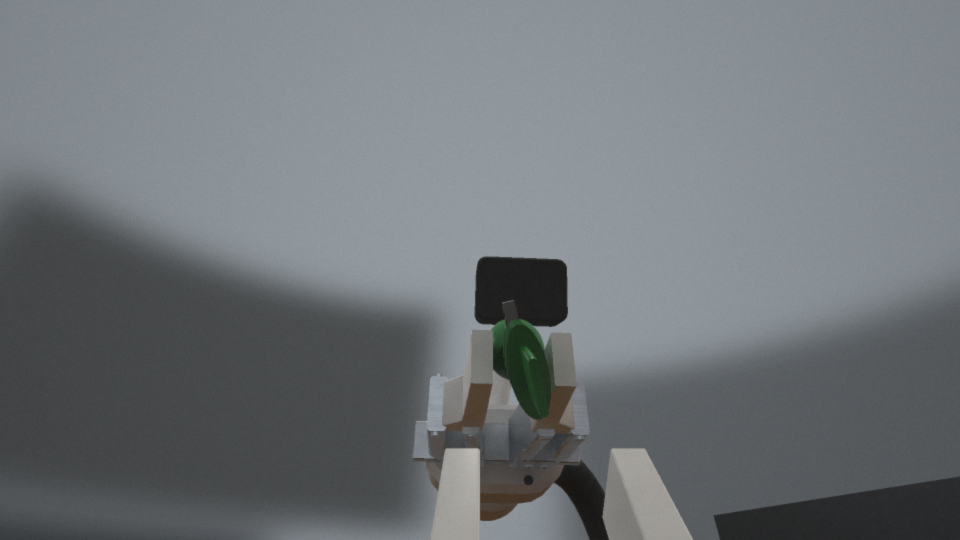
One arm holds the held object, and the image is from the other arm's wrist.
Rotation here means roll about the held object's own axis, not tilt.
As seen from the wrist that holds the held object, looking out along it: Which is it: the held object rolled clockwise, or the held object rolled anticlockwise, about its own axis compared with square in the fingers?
Clockwise
